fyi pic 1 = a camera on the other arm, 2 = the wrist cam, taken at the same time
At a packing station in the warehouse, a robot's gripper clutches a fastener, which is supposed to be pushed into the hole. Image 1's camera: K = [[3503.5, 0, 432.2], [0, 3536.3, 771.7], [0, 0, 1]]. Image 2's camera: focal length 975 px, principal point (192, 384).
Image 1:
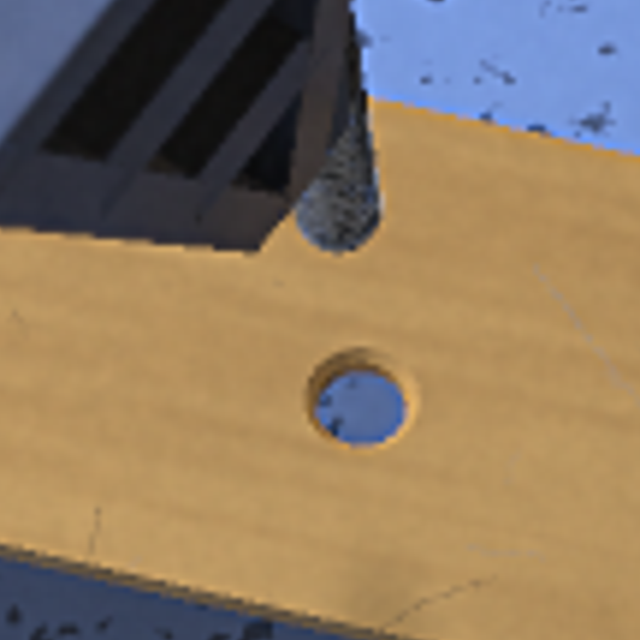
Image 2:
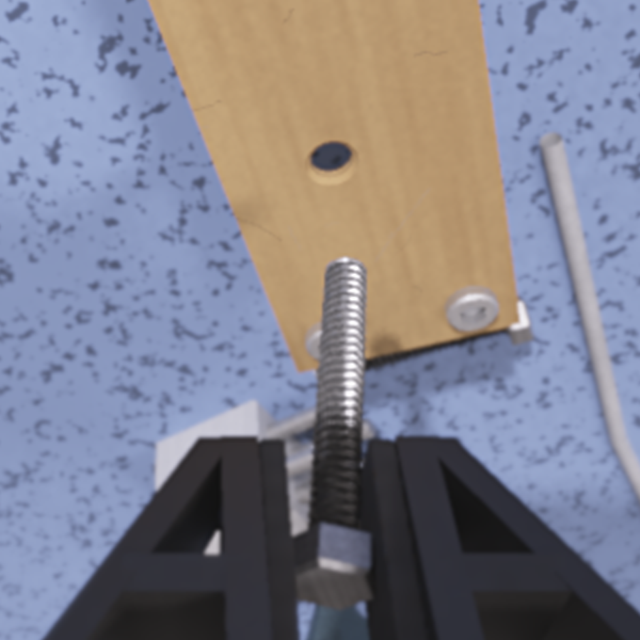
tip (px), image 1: (338, 213)
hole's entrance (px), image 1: (362, 399)
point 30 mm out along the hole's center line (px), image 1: (361, 62)
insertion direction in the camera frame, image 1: [-0.02, 0.36, 0.93]
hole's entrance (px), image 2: (331, 163)
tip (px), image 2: (345, 271)
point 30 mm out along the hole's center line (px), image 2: (365, 380)
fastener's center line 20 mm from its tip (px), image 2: (337, 445)
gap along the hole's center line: 18 mm
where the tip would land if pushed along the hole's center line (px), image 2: (328, 156)
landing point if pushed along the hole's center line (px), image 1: (341, 396)
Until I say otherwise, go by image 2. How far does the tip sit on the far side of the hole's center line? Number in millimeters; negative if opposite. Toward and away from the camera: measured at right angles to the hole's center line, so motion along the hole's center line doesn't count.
-1
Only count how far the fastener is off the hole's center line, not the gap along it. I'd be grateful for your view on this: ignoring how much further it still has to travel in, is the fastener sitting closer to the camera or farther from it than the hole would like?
closer
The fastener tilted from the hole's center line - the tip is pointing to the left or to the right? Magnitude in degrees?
7.7 degrees right
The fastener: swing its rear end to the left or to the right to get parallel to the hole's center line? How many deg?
7.7 degrees right
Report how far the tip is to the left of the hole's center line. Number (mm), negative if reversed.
0
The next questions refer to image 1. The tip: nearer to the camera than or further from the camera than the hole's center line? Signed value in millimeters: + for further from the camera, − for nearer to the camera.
0
